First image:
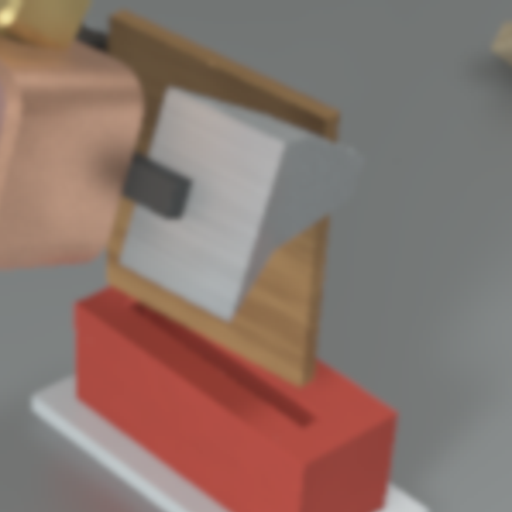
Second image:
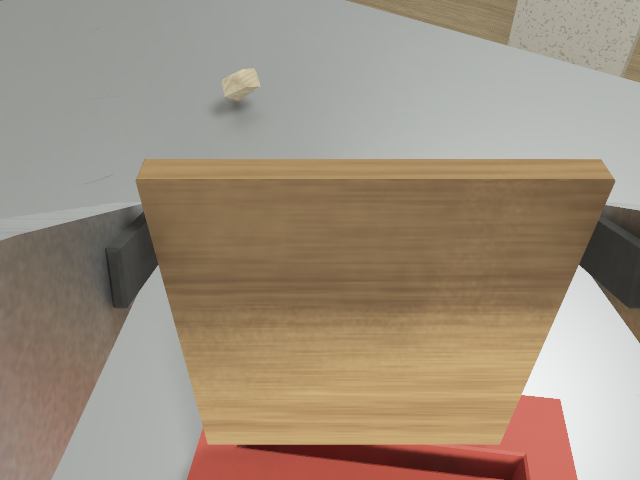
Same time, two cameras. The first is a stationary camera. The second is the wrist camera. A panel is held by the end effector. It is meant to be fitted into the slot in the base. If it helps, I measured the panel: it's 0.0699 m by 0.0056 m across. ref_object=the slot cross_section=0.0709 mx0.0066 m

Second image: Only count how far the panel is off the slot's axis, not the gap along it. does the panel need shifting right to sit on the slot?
yes

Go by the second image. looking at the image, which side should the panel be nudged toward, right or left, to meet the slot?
right

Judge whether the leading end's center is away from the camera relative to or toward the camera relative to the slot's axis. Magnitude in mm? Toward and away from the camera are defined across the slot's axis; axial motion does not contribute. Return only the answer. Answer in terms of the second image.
away, 0.4 mm

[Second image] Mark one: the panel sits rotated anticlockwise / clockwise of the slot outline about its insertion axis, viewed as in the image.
anticlockwise

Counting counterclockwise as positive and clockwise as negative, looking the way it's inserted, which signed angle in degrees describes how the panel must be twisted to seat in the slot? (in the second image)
-7°
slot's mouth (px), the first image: [221, 358]
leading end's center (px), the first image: [207, 329]
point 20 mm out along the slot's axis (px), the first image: [225, 295]
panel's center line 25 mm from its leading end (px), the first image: [211, 250]
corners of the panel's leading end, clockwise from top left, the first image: [105, 282], [119, 273], [314, 379], [301, 388]
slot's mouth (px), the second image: [379, 450]
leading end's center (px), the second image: [353, 433]
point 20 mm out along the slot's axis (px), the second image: [385, 406]
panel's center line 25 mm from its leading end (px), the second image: [357, 374]
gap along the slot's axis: 5.4 mm
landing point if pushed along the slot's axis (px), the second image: [352, 444]
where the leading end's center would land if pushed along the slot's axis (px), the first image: [206, 346]
